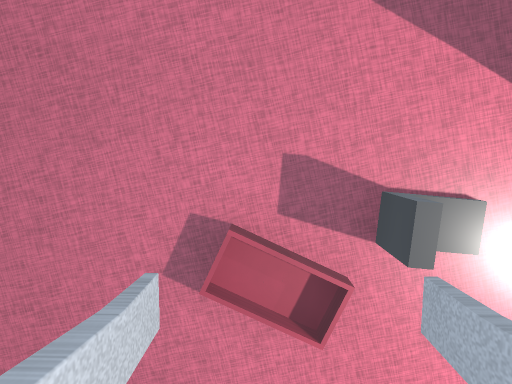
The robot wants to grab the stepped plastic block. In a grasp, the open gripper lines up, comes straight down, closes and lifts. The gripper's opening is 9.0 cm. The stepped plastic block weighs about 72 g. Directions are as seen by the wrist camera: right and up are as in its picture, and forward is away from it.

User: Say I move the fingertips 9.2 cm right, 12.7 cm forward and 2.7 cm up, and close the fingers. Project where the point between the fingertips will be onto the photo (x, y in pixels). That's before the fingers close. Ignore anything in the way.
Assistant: (399, 207)

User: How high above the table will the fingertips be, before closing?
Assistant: 4.0 cm

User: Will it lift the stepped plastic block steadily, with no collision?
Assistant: Yes

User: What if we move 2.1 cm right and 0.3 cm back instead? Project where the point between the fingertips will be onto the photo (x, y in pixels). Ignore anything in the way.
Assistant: (354, 306)

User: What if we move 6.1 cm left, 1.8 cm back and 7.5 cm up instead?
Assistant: (83, 64)
